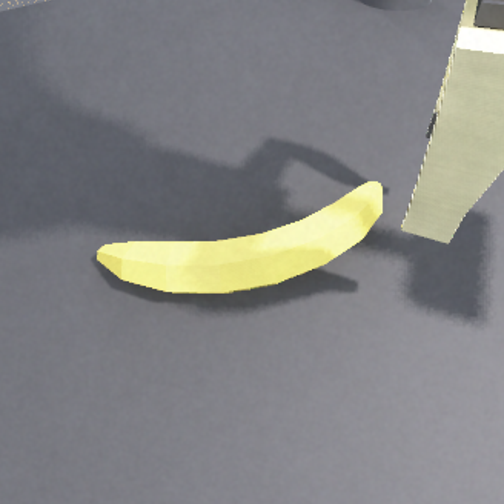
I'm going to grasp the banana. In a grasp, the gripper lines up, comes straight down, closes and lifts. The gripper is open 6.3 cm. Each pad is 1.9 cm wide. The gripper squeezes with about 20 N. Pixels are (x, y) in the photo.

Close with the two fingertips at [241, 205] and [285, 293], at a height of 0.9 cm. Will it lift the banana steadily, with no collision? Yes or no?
Yes
